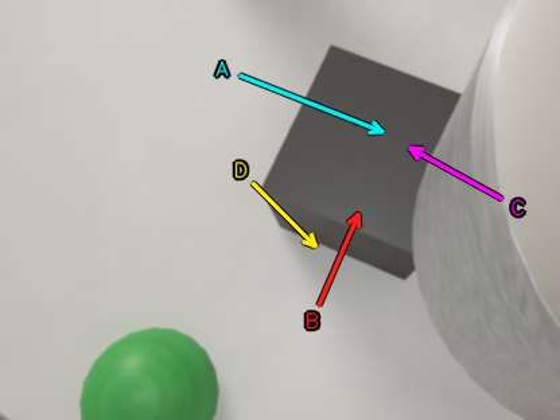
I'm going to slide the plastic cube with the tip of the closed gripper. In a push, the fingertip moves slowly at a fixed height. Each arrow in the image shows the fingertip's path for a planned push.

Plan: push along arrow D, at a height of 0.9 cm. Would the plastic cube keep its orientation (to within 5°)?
No
